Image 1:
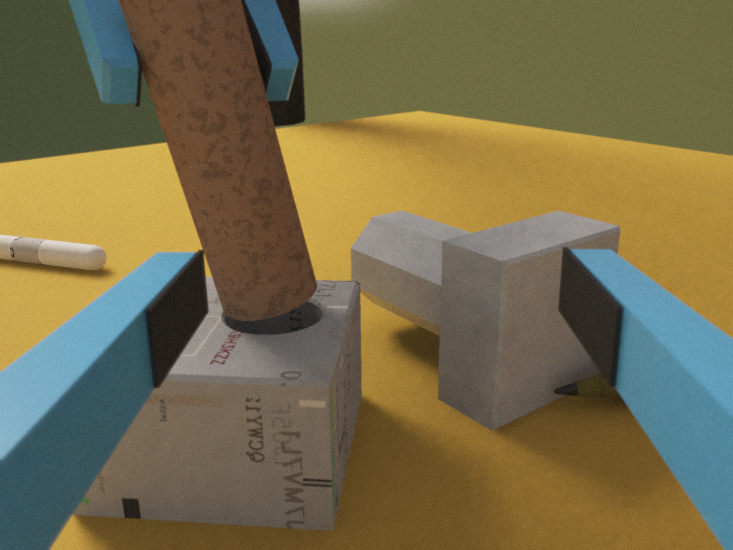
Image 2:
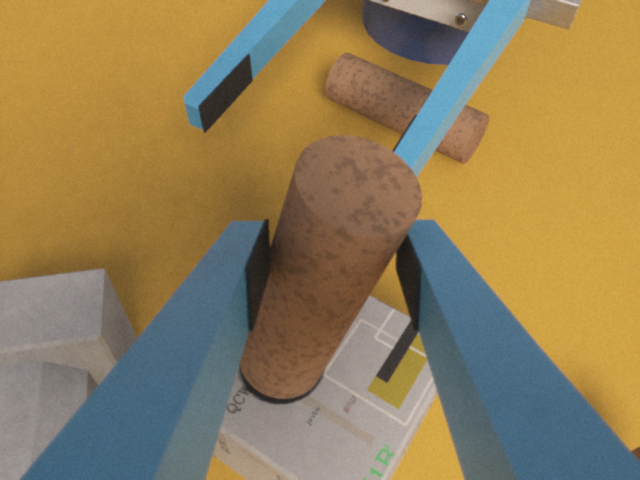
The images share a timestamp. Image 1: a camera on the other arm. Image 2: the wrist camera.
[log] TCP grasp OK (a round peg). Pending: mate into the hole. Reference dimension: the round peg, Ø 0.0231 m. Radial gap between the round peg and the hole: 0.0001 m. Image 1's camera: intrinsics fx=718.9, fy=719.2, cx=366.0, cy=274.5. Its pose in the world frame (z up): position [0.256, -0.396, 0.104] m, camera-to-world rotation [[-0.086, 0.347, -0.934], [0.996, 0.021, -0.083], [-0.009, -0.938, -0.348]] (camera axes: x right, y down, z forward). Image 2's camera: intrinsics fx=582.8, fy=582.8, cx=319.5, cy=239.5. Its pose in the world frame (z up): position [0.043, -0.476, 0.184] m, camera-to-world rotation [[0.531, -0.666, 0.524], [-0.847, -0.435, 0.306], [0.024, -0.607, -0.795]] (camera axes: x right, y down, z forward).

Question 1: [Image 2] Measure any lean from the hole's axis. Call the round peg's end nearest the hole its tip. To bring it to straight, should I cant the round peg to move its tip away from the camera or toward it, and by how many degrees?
Tip toward the camera, 2.0°
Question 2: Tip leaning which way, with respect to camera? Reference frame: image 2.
Away from the camera.
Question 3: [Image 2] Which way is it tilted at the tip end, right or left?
left
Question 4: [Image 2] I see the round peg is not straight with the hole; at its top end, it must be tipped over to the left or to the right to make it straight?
It must be tipped to the left.
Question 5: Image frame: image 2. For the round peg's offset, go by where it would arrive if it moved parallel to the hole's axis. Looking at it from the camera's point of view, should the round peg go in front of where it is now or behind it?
behind
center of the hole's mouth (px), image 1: (273, 312)
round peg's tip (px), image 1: (270, 295)
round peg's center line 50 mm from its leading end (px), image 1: (207, 88)
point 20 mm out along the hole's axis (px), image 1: (268, 233)
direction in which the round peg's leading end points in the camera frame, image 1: [0.21, 0.88, 0.42]
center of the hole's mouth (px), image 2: (281, 361)
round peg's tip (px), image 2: (281, 357)
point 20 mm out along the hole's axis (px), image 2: (278, 325)
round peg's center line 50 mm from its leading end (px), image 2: (328, 253)
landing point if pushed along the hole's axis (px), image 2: (282, 364)
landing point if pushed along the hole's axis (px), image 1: (271, 311)
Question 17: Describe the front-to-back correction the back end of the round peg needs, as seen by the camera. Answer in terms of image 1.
Leaning away from the camera
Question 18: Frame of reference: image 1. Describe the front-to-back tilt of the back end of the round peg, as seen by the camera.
Leaning toward the camera
